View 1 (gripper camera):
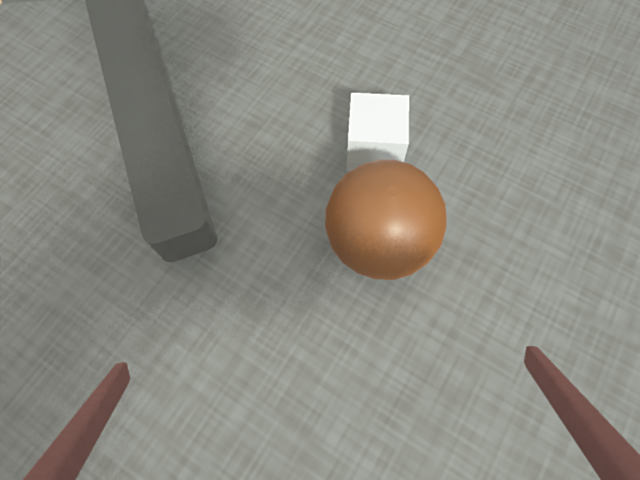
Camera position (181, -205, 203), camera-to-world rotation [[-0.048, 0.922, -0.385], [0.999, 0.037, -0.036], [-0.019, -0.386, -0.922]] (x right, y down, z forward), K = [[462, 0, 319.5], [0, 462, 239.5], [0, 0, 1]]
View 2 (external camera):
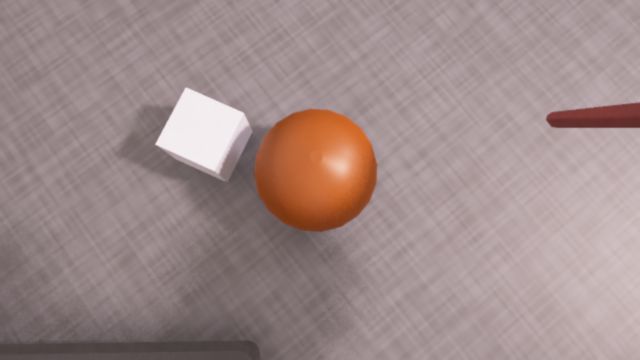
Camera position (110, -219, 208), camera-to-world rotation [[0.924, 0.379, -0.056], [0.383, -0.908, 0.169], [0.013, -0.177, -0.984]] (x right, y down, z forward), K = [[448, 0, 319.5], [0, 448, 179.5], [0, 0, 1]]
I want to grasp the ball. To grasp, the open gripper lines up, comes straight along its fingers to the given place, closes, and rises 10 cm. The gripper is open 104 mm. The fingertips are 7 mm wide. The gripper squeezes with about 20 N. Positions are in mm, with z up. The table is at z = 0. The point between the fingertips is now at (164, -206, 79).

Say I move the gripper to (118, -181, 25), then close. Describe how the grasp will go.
It slips out as the fingers close.

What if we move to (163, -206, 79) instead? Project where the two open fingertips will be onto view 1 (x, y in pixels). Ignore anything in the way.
(129, 367) and (524, 351)

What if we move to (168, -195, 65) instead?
(182, 391) and (544, 377)

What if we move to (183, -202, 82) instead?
(124, 449) and (557, 432)

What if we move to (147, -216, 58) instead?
(136, 322) and (461, 309)

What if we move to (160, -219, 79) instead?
(83, 353) and (472, 338)
